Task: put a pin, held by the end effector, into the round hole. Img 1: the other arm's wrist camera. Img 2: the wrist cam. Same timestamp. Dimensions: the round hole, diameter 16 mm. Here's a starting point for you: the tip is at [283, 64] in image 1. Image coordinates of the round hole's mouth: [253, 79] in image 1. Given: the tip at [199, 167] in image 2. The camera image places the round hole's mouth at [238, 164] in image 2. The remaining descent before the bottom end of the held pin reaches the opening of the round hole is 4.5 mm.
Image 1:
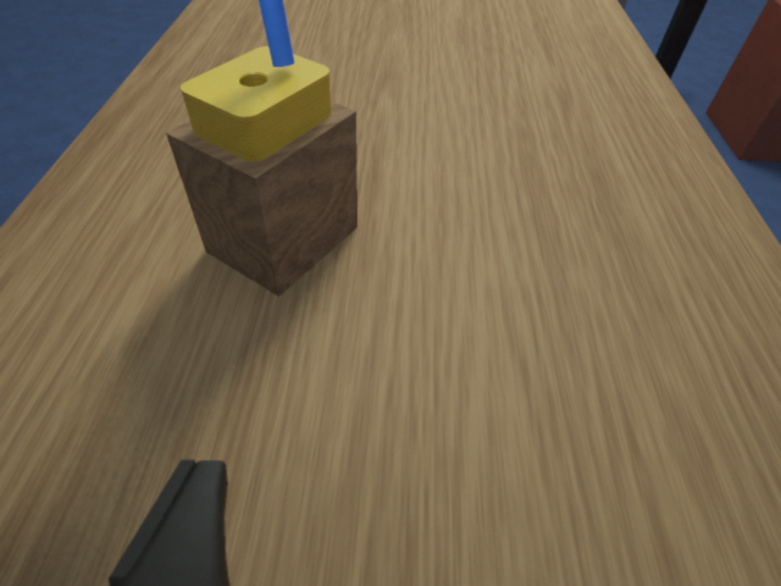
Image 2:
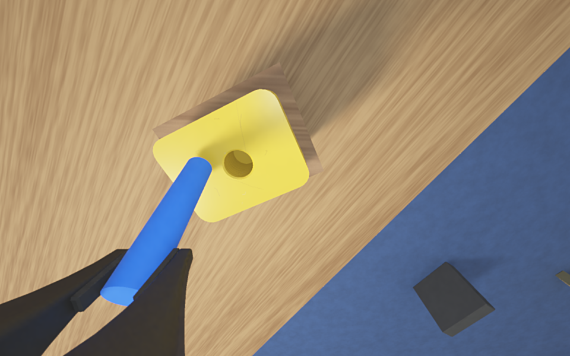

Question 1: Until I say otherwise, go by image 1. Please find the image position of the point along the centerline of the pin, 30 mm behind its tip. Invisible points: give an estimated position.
[271, 5]
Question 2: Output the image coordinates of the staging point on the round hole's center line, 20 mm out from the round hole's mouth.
[246, 42]
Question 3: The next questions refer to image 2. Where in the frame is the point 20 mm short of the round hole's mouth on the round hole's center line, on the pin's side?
[229, 179]
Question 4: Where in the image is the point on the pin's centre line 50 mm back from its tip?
[152, 252]
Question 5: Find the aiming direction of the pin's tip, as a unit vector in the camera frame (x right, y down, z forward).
[-0.02, -0.62, 0.79]
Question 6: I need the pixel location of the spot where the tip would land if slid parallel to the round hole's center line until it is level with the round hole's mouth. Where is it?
[202, 164]
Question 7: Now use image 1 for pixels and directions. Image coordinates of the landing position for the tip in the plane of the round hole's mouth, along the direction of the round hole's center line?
[284, 72]
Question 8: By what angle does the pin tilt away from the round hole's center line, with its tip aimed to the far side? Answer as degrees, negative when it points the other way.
-13.5
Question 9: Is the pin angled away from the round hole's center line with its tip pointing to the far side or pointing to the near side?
Near side
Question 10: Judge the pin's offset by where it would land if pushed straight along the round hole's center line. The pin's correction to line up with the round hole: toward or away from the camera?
Toward
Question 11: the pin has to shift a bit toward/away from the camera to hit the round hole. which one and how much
toward, 5.7 mm
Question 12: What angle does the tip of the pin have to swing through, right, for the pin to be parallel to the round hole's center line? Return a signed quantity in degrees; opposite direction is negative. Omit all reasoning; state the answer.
-4.5
